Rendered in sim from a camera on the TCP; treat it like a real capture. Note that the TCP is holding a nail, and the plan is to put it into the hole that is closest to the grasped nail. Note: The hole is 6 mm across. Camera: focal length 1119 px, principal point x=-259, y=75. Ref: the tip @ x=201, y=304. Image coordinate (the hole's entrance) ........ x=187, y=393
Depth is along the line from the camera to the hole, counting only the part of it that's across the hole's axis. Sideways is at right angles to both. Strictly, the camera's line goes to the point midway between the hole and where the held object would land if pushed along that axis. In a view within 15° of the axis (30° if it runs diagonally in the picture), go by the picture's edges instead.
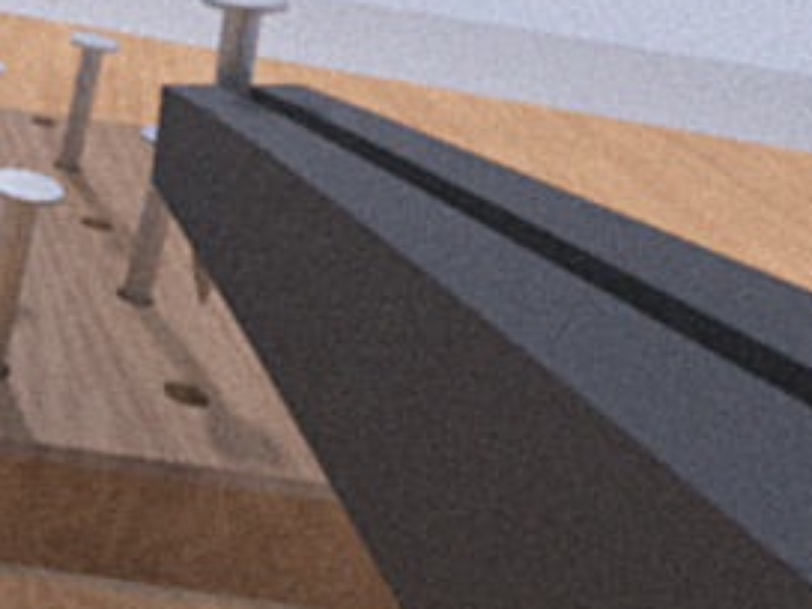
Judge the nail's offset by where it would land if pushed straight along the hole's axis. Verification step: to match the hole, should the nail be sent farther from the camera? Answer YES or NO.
YES

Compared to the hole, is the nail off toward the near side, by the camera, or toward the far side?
Toward the near side, 2.5 mm.

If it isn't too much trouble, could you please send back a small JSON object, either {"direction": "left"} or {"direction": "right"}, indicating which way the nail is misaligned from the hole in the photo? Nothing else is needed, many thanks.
{"direction": "left"}

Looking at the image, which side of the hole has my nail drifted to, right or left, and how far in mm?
Left, 1.1 mm

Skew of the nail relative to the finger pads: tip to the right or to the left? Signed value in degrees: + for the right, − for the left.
0

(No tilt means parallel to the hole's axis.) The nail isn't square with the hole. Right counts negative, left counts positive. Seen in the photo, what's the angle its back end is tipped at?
6°

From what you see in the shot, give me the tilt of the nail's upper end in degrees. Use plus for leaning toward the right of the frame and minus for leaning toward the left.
-6°

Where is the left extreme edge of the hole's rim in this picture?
x=164, y=385

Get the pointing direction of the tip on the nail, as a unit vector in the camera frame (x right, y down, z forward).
[0.00, 0.95, 0.30]

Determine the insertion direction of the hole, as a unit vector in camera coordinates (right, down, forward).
[-0.11, 0.94, 0.31]

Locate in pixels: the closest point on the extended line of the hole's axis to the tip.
x=212, y=299

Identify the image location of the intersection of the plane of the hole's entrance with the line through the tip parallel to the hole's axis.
x=176, y=399

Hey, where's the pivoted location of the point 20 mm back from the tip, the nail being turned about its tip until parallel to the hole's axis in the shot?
x=239, y=164
